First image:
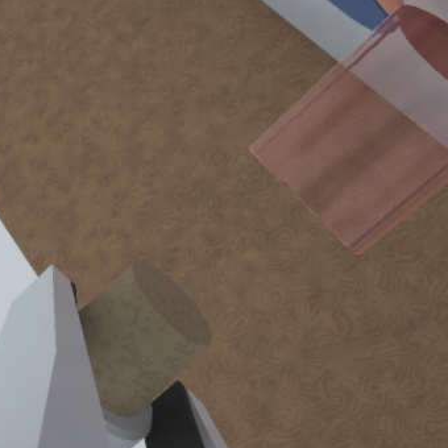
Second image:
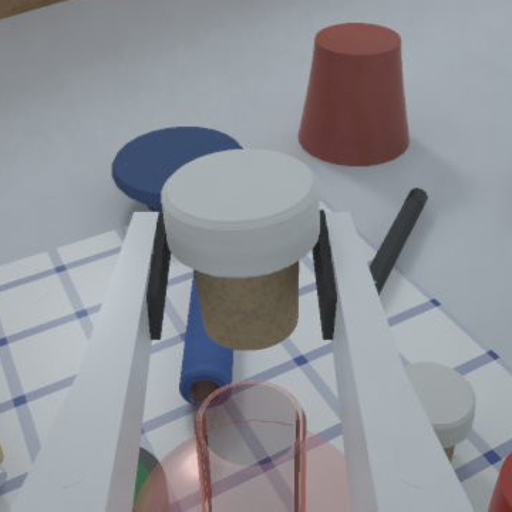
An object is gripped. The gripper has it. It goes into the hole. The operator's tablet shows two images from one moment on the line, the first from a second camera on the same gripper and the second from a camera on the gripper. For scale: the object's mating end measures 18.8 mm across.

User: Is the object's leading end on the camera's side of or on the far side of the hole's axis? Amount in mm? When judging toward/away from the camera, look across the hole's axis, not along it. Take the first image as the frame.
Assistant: Far side, 1.4 mm
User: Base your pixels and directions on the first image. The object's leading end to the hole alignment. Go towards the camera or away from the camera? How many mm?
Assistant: Towards, 1.4 mm
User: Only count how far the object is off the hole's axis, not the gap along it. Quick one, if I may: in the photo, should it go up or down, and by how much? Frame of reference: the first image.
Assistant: Down, 1.5 mm
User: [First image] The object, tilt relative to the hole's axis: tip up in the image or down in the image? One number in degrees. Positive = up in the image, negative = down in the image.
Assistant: 0.4
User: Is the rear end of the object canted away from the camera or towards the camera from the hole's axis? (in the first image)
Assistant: Away
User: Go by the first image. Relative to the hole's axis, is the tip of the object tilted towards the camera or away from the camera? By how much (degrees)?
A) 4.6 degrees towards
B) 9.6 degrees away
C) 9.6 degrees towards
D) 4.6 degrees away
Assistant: A
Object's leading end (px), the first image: (172, 301)
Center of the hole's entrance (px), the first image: (301, 200)
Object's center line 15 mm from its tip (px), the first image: (110, 358)
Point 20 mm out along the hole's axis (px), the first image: (202, 287)
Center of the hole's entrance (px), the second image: (250, 422)
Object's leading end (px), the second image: (250, 317)
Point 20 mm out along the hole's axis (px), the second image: (247, 347)
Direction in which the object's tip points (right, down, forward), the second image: [0.07, 0.90, 0.42]
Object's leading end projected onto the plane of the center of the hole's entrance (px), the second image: (254, 414)
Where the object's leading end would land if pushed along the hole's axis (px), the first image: (294, 193)
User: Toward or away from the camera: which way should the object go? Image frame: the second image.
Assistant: Toward the camera
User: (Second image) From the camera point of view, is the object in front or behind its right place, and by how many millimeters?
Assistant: Behind, 1.9 mm
